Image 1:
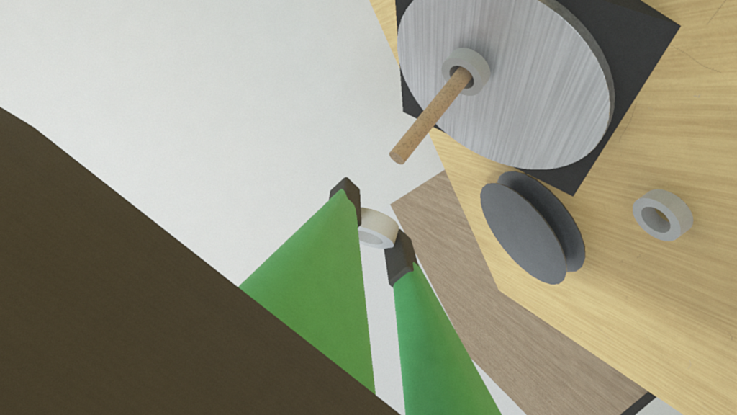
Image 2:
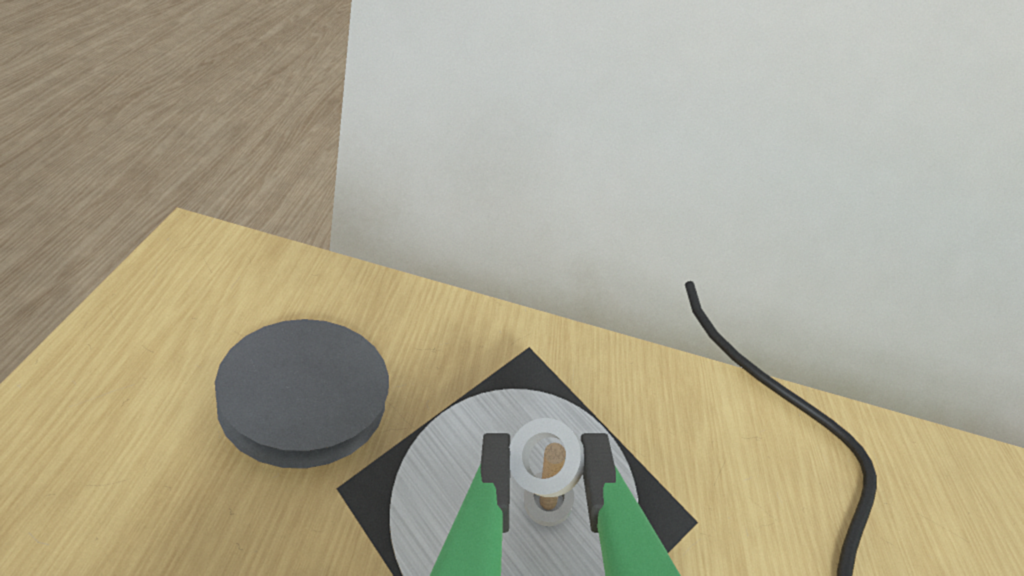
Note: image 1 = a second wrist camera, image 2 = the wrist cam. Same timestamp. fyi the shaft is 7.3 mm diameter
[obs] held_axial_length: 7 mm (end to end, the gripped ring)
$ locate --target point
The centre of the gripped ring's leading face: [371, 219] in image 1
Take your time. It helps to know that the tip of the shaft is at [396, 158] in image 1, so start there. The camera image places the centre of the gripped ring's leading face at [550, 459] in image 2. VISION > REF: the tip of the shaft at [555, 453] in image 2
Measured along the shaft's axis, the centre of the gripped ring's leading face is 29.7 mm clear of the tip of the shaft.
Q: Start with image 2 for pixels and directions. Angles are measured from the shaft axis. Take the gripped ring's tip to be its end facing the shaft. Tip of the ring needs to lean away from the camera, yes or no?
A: No
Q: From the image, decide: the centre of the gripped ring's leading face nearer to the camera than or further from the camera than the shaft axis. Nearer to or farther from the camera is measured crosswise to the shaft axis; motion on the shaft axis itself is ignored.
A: nearer
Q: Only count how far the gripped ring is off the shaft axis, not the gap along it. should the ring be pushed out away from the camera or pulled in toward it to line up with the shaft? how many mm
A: pushed out away from the camera, 13 mm
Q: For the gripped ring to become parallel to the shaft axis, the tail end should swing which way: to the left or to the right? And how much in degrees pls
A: 15 degrees right
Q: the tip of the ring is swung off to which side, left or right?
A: right
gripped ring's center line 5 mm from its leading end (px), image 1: [367, 232]
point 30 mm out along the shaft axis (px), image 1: [351, 214]
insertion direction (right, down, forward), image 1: [0.59, -0.75, 0.31]
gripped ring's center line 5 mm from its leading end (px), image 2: [545, 456]
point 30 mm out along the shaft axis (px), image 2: [560, 417]
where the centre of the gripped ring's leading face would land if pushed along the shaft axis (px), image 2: [546, 490]
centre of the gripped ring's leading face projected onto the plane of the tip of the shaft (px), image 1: [418, 159]
